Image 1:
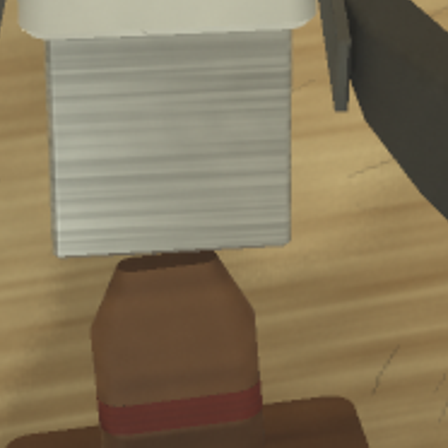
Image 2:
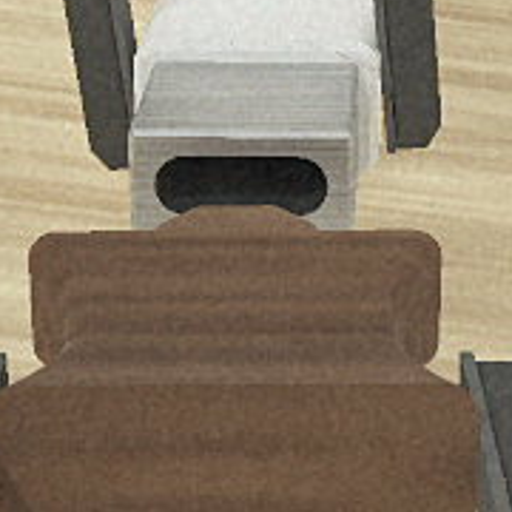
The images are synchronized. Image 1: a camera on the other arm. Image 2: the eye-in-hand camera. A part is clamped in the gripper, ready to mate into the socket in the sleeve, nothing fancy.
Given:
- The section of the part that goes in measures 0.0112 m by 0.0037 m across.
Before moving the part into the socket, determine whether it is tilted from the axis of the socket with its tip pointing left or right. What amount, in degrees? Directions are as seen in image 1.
4° left
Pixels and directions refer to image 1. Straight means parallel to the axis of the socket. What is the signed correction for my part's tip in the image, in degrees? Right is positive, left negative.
4°
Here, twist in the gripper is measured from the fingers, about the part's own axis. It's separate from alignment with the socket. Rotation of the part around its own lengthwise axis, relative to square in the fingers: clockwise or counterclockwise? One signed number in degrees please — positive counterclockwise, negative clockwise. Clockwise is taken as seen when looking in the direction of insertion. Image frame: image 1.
0
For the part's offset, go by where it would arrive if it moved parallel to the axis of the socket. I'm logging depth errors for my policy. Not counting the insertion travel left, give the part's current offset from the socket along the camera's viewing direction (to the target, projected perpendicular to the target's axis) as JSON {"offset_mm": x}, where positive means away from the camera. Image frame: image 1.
{"offset_mm": 1.3}
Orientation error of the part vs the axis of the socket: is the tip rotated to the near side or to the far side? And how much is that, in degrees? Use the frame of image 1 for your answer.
2° to the far side
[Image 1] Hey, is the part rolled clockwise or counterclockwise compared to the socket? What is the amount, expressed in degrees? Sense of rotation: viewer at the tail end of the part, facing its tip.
0°
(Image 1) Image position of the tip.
[166, 260]
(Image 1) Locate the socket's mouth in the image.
[168, 227]
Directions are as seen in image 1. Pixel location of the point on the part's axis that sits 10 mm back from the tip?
[179, 393]
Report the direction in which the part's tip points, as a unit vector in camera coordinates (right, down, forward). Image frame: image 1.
[-0.08, -0.97, -0.24]
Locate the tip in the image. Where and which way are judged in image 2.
[237, 221]
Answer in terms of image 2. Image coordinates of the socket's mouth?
[240, 186]
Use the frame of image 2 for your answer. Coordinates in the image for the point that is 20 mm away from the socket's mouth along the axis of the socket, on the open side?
[216, 307]
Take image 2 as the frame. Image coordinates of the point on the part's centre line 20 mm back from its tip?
[234, 337]
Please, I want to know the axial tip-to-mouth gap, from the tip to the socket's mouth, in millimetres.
3.1
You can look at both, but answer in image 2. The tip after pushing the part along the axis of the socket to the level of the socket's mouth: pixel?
[240, 204]
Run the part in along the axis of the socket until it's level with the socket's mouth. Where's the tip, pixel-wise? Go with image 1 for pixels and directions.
[166, 218]
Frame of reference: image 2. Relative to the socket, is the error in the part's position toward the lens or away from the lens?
Away from the lens
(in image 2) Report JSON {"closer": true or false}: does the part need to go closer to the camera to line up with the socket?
{"closer": true}
